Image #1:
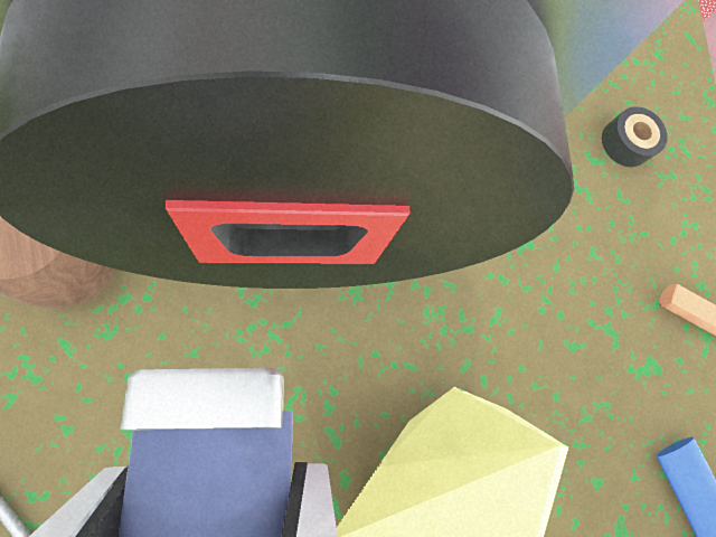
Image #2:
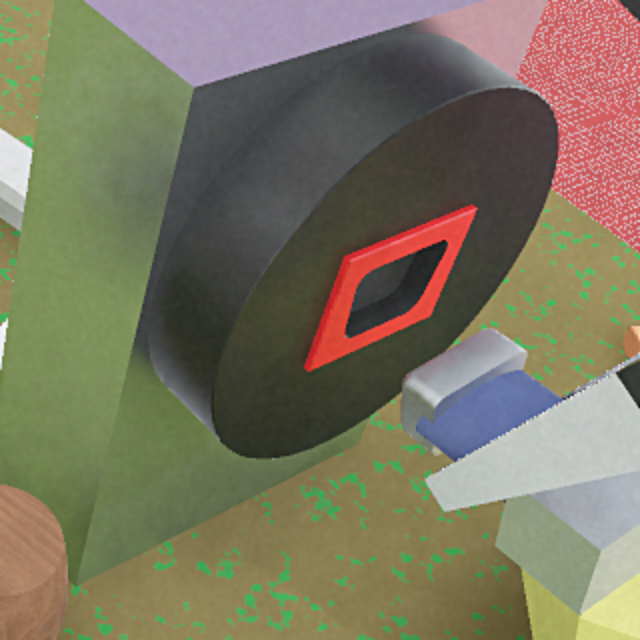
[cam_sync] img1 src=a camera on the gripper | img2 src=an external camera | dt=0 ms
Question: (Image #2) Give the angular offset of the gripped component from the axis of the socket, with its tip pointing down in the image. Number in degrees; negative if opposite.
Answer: 3.0
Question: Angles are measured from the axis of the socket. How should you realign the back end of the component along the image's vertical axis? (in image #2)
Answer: Tilt it down
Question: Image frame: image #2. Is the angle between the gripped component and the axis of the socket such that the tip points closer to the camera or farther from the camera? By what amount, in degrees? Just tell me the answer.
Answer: 5.7 degrees farther
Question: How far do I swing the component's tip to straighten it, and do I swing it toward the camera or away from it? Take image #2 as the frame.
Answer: 5.7°, toward the camera
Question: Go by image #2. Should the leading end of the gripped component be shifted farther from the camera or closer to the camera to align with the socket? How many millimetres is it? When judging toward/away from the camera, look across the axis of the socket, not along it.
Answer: 11 mm farther
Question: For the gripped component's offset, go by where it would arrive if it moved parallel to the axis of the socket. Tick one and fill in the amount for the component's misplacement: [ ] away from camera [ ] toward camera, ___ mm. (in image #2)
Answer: Toward camera, 11 mm
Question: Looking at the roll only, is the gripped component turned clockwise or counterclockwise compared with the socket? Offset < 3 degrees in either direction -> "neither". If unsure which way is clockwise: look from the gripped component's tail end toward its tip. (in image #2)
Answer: counterclockwise
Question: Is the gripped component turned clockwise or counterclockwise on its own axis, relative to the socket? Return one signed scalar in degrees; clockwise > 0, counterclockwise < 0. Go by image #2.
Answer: -9.5
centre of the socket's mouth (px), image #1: [290, 242]
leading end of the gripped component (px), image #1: [218, 376]
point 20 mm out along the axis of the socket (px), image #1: [290, 340]
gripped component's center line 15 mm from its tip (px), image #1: [210, 463]
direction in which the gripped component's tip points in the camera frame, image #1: [-0.01, -0.94, 0.35]
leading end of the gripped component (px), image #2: [442, 379]
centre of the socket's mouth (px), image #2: [393, 290]
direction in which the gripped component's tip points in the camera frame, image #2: [-0.52, -0.53, 0.67]
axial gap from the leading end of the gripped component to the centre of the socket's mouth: 26 mm
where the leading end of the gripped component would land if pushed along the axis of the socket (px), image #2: [354, 305]
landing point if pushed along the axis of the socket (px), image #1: [222, 239]
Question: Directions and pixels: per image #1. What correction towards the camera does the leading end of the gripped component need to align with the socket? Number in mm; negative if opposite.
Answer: 0
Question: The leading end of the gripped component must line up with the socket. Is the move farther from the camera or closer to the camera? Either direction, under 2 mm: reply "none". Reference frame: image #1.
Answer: none
